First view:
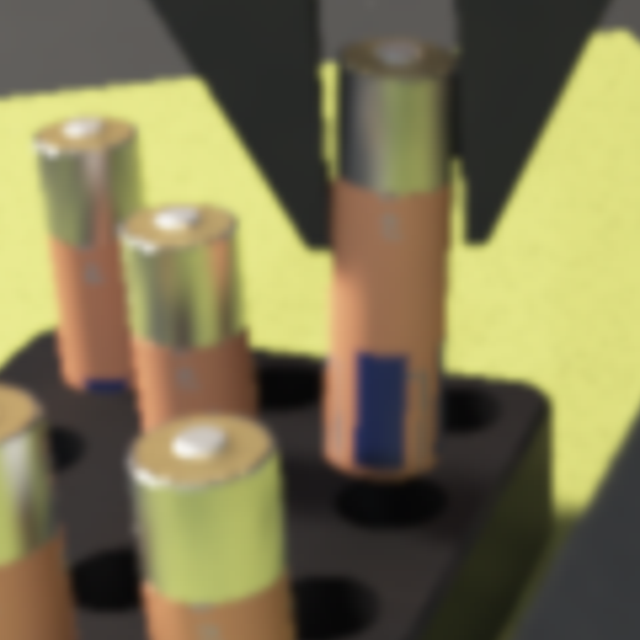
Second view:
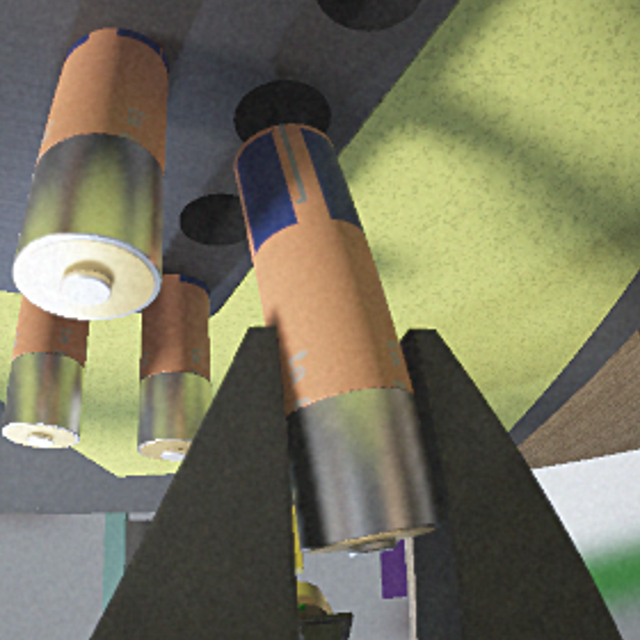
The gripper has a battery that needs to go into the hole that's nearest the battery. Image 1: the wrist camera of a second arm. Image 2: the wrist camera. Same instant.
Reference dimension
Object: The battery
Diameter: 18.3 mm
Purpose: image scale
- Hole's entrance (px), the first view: (391, 501)
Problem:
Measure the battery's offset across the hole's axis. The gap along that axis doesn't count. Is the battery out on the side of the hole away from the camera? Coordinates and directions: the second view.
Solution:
Yes
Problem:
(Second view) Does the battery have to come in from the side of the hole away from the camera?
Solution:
Yes
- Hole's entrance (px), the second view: (282, 119)
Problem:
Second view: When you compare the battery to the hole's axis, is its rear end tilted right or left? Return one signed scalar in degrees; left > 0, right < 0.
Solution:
-5
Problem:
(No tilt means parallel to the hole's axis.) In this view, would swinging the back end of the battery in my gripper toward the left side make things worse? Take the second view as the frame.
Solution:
No
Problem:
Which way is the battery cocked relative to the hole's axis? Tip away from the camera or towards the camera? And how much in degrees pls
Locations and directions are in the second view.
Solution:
2° towards
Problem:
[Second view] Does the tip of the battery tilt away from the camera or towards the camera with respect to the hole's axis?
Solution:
Towards
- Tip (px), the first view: (383, 450)
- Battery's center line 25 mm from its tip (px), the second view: (316, 274)
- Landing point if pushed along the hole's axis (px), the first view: (386, 506)
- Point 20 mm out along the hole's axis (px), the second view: (297, 193)
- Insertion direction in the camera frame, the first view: [0.00, 0.86, 0.51]
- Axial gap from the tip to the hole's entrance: 10.5 mm
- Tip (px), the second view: (284, 161)
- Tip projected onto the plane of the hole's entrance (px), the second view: (277, 125)
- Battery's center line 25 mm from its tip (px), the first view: (388, 309)
